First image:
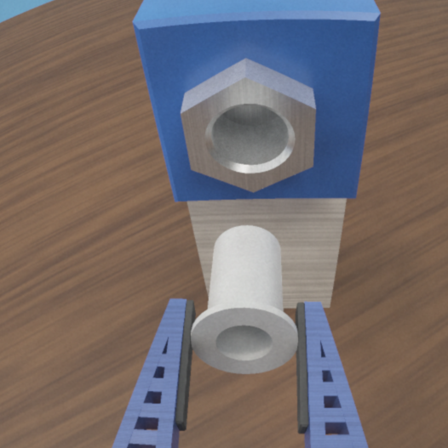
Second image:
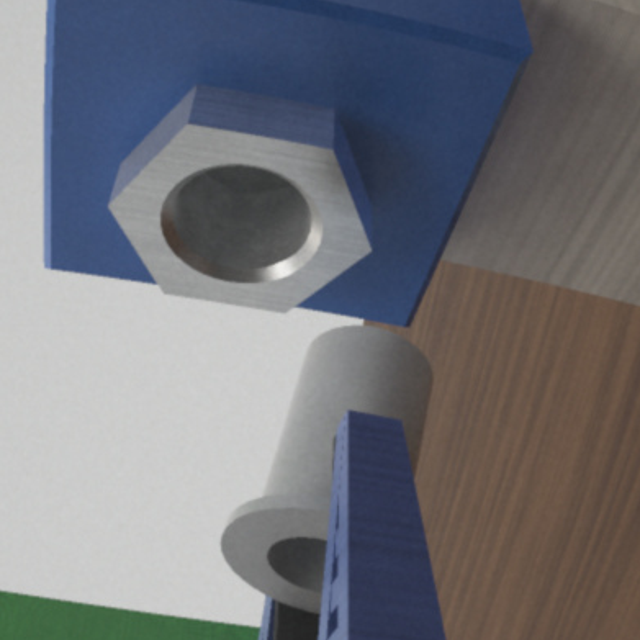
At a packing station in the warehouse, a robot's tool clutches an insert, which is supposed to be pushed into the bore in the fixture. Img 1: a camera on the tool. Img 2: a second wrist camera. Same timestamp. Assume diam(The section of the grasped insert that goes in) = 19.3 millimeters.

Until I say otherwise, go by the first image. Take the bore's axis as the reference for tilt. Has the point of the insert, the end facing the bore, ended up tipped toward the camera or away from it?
Away from it
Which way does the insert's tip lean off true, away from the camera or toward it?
Away
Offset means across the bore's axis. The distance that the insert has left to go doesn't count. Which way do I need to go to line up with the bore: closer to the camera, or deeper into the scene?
Closer to the camera.
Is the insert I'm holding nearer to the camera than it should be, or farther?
It's farther than it should be.
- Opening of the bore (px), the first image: (249, 140)
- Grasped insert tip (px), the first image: (247, 251)
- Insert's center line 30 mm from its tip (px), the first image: (244, 332)
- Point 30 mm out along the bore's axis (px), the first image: (247, 215)
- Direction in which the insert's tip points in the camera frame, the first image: [0.04, -0.74, 0.67]
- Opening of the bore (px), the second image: (240, 227)
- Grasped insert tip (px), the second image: (368, 372)
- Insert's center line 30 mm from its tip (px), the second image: (325, 543)
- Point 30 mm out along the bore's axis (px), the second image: (221, 371)
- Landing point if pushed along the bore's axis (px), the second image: (369, 257)
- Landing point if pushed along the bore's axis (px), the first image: (248, 192)
